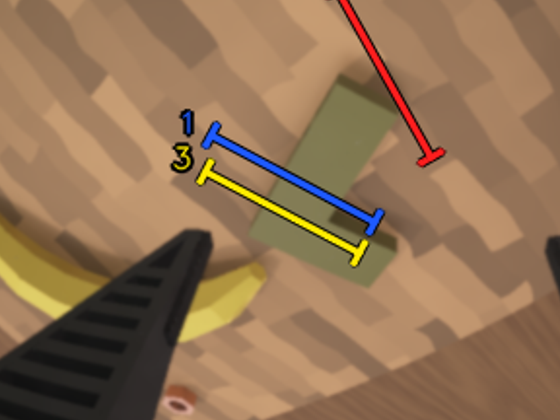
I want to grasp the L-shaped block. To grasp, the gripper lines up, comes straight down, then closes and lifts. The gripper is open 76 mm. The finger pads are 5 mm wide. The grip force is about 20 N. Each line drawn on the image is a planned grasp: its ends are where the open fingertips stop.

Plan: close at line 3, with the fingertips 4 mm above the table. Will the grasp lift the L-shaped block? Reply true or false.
false
